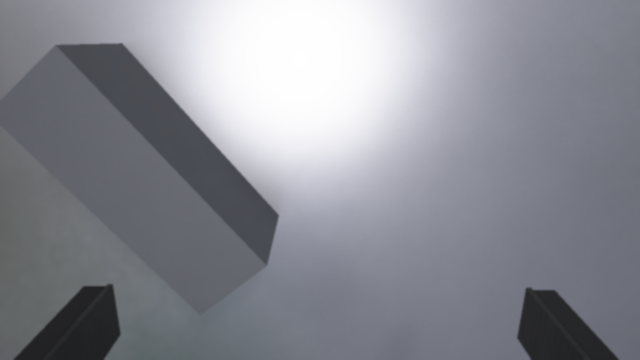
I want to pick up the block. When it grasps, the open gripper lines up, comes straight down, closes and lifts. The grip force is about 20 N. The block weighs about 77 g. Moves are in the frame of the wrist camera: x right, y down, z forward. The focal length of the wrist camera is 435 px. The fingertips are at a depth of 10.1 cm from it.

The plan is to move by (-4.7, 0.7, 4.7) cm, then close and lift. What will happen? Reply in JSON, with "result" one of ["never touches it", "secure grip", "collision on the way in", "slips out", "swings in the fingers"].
{"result": "slips out"}

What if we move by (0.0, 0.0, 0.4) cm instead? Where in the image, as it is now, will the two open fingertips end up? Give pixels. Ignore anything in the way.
(125, 304) and (513, 307)

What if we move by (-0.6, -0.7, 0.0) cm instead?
(89, 278) and (493, 282)

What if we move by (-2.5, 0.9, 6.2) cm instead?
(127, 283) and (377, 286)

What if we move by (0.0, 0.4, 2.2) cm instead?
(153, 302) and (485, 305)

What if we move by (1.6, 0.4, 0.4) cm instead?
(189, 319) and (578, 323)
